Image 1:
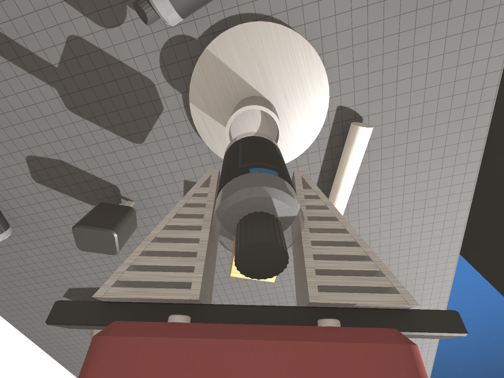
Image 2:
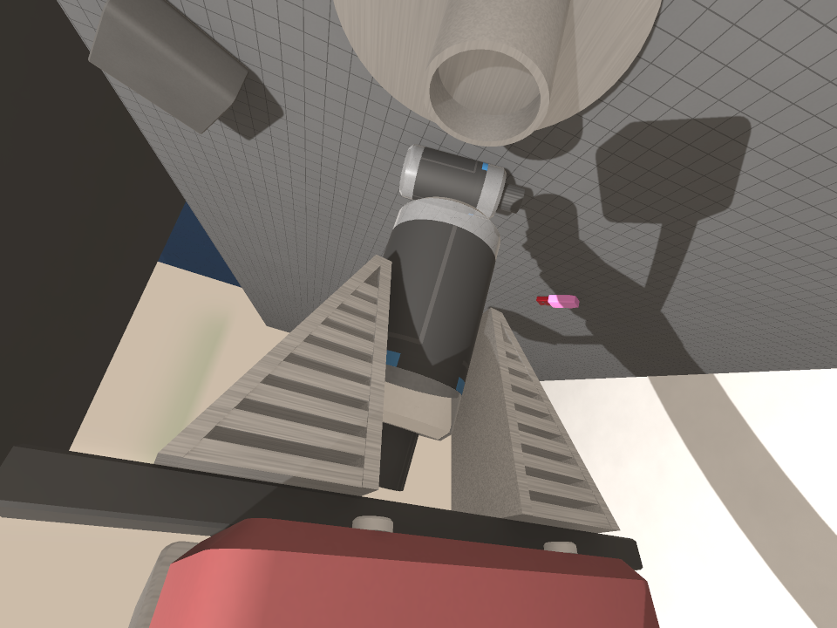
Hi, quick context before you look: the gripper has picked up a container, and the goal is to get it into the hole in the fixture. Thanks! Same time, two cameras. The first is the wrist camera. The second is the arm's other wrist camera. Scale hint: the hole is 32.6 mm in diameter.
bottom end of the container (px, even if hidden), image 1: [252, 158]
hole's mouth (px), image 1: [253, 135]
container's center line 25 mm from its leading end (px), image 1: [254, 183]
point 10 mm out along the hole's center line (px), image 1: [253, 139]
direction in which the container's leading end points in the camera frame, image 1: [-0.03, -0.51, 0.86]
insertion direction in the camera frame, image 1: [0.02, -0.48, 0.87]
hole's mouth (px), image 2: [483, 101]
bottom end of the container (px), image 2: [449, 225]
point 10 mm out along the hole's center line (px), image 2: [475, 129]
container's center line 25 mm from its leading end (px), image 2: [424, 310]
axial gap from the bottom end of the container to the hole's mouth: 42 mm
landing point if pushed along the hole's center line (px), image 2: [482, 102]
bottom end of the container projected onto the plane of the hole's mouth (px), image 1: [253, 134]
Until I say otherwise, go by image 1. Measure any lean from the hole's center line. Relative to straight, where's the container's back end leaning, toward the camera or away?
It's leaning away from the camera.
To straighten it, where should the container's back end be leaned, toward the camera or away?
It should be leaned toward the camera.
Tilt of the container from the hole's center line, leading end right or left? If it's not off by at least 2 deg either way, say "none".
left
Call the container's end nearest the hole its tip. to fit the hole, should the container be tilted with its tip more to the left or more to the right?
right
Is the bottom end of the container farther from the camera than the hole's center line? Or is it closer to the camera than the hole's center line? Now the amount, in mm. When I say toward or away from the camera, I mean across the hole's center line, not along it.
0 mm
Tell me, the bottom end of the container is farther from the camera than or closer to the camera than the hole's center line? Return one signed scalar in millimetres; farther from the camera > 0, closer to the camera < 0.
0
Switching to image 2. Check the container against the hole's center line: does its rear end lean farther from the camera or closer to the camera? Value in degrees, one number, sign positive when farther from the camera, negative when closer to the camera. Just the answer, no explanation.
-3
